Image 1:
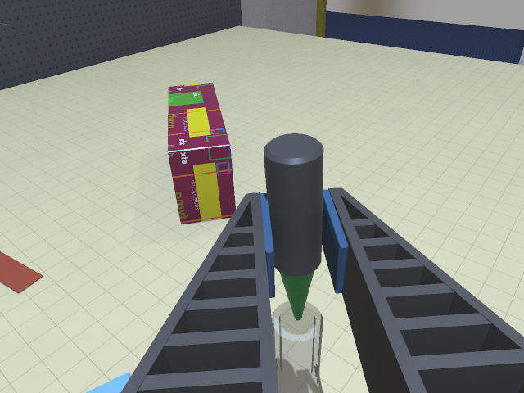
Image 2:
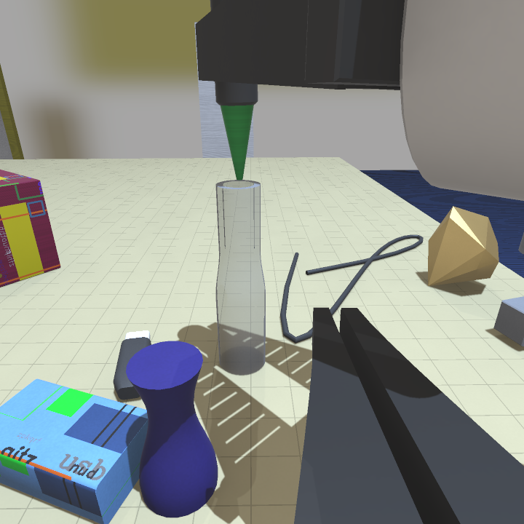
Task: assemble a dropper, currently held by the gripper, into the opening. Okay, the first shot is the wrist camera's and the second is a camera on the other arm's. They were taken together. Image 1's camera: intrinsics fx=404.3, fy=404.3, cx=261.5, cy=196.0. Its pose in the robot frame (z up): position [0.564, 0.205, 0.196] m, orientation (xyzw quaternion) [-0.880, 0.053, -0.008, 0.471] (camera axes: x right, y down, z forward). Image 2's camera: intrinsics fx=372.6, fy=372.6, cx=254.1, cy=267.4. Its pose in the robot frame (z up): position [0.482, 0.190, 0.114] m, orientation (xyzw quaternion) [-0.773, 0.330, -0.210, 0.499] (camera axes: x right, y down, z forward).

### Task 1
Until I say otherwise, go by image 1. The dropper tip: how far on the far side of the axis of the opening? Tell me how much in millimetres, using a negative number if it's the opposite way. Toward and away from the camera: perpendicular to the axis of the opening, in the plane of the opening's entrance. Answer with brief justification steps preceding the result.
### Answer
Image 1: lower end at (298, 317), opening at (297, 319)
Image 2: lower end at (239, 179), opening at (238, 184)
Let g be the gap along the axis, d the offset away from image 1's camera, and s the offset to the right in image 1
s ≈ 0.2 mm
In image 1 it looks 0.6 mm out along the axis: 0.63 g + 0.77 d = 0.6
In image 2 it looks 1.8 mm out along the axis: 0.98 g + 0.17 d + 0.11 s = 1.8
Solving: g = 2.0 mm, d = -0.8 mm
=> -0.8

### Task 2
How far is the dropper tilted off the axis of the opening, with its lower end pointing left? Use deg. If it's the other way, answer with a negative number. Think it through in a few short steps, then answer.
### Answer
Lower end at (298, 317)
50 mm back along its center line: (294, 196)
If it were straight, that would be at (300, 193)
The difference has a component of 6.0 px left
At about 3.77 px/mm, that's 6.0 / 3.77 = 1.6 mm
Its rear end leans asin(1.6 / 50) = 2° that way, so its lower end points right
=> -2

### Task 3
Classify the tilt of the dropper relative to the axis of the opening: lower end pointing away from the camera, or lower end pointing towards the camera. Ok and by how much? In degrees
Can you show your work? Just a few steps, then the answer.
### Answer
If it were straight, the dropper would be seen about 40° from end-on
It's seen about 38° from end-on
Its rear end leans 40 - 38 = 2° towards the camera, so its lower end points away from the camera
=> Away, 2°
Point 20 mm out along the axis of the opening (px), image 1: (298, 277)
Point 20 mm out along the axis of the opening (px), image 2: (236, 129)
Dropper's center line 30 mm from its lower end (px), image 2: (236, 93)
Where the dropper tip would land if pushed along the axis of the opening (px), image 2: (239, 184)
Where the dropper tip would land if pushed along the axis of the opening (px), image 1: (298, 321)
